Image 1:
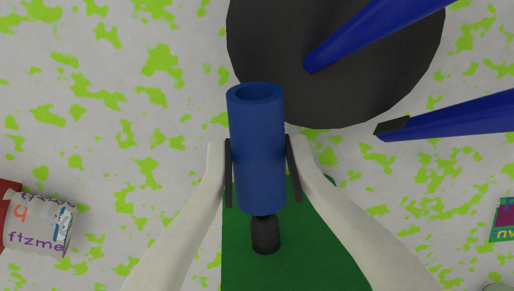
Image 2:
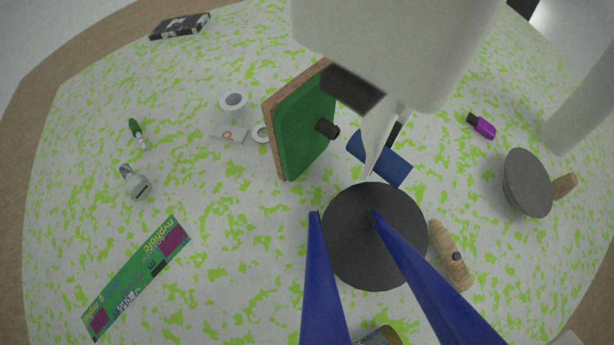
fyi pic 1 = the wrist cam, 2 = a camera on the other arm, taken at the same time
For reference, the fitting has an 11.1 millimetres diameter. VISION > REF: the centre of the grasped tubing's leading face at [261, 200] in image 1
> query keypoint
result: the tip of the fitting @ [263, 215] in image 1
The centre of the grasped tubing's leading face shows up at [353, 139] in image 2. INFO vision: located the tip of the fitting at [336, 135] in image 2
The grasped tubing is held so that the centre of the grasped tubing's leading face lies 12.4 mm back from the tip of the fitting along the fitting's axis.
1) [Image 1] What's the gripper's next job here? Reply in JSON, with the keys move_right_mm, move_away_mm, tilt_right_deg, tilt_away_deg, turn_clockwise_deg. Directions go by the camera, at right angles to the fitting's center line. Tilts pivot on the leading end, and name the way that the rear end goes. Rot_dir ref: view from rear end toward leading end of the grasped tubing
{"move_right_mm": 0.0, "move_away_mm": 7.4, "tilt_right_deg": -2, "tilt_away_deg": 0, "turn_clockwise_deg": 0}
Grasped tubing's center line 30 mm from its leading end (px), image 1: [256, 121]
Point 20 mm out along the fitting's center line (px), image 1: [258, 169]
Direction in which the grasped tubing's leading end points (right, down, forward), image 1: [0.06, 0.86, 0.50]
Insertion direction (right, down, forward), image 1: [0.09, 0.86, 0.50]
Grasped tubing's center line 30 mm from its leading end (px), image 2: [392, 168]
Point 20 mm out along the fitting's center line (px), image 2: [361, 152]
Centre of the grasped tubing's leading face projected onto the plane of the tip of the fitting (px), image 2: [337, 128]
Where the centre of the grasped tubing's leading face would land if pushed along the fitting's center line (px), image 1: [264, 228]
